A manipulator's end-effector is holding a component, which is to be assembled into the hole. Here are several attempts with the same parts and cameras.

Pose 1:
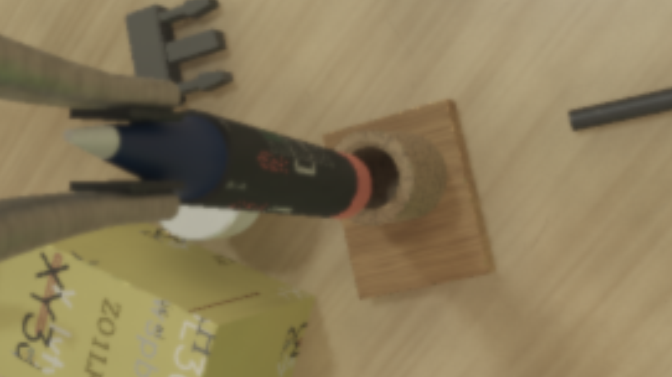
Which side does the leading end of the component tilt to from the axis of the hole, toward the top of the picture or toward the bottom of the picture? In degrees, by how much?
4.6 deg down
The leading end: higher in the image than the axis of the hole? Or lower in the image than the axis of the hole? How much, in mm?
2 mm lower
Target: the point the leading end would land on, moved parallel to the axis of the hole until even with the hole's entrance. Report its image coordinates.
(366, 184)
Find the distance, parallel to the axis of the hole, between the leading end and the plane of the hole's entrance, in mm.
19 mm

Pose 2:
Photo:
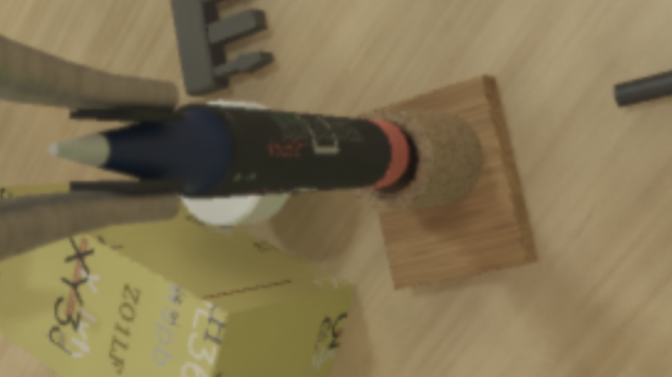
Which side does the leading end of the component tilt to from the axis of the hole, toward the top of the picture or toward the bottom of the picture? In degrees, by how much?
0.5 deg down
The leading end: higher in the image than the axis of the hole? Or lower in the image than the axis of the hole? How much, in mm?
2 mm higher
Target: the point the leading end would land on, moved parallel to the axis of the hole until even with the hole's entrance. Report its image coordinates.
(384, 153)
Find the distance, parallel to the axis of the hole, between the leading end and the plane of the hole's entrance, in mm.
3 mm

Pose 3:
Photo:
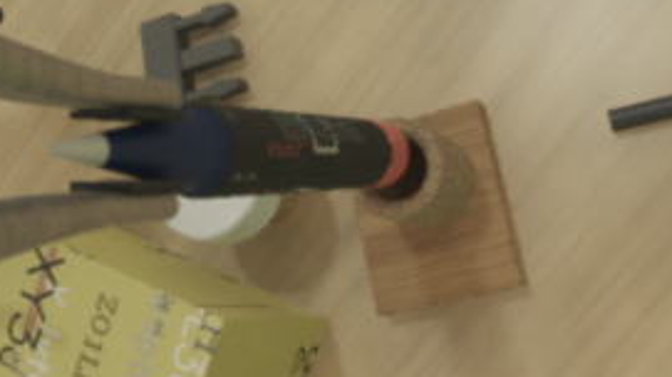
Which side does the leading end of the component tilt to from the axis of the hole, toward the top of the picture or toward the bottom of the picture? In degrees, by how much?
7.6 deg up
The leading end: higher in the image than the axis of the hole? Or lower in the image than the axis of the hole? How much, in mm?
2 mm higher
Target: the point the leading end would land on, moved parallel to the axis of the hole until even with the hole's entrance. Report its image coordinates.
(382, 155)
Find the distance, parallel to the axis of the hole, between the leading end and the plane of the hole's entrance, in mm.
3 mm

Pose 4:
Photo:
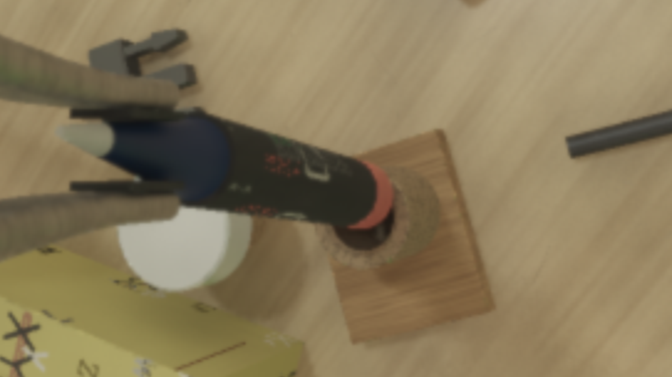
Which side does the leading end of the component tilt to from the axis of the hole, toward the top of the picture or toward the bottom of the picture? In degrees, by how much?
6.2 deg down
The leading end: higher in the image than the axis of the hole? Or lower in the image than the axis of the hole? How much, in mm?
6 mm higher
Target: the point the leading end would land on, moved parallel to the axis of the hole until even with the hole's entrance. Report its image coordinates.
(364, 195)
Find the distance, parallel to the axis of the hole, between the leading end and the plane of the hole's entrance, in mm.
2 mm

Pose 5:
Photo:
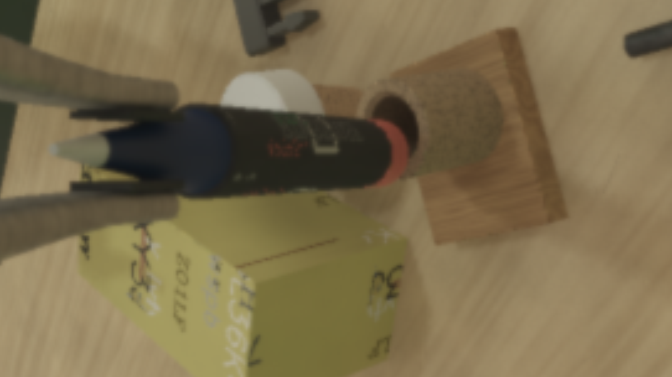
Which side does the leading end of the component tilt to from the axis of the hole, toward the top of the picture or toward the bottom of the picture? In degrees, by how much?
5.1 deg down
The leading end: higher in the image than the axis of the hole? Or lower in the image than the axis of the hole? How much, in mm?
6 mm lower
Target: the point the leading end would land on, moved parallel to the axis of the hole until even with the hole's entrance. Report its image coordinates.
(392, 150)
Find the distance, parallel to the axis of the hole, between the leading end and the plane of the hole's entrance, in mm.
5 mm

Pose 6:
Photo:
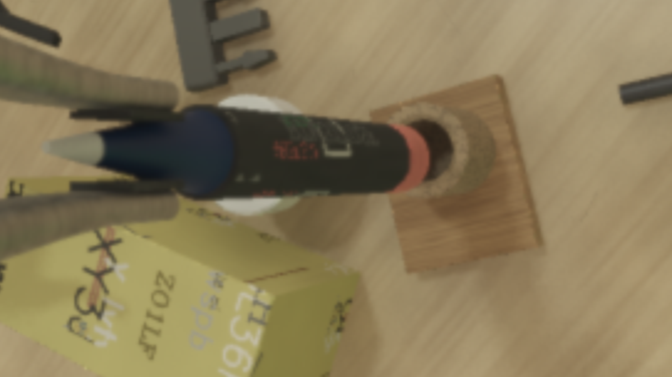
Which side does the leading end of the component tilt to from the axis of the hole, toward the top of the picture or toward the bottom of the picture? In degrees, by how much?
0.8 deg down
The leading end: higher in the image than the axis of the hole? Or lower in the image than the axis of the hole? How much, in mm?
2 mm lower
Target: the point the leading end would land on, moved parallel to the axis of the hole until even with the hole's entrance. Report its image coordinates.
(432, 159)
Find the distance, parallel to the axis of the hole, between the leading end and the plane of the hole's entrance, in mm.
28 mm

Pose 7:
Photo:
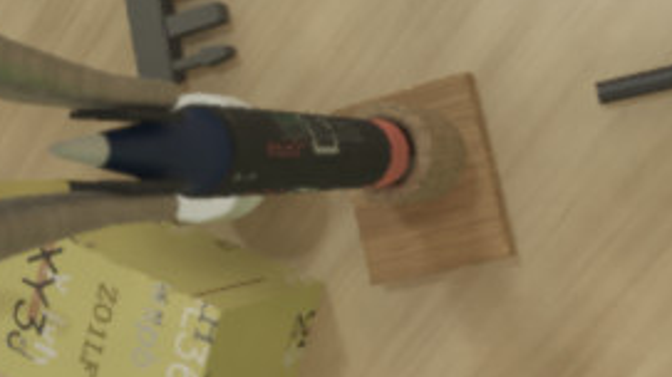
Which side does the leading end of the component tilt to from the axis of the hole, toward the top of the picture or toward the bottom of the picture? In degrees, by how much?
0.0 deg
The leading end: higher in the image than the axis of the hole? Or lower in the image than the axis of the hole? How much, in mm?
0 mm
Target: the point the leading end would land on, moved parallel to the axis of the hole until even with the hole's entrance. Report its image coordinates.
(381, 153)
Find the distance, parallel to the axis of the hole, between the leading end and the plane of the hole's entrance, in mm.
3 mm

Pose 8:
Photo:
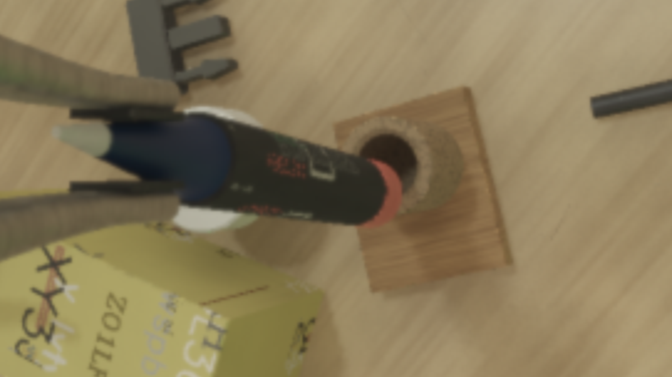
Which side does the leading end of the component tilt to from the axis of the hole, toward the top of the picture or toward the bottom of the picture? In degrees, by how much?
6.1 deg down
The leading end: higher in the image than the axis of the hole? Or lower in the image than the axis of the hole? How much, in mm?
8 mm lower
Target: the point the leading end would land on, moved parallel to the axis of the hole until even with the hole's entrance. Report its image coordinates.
(386, 193)
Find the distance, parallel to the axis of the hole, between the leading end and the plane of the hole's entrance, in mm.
11 mm
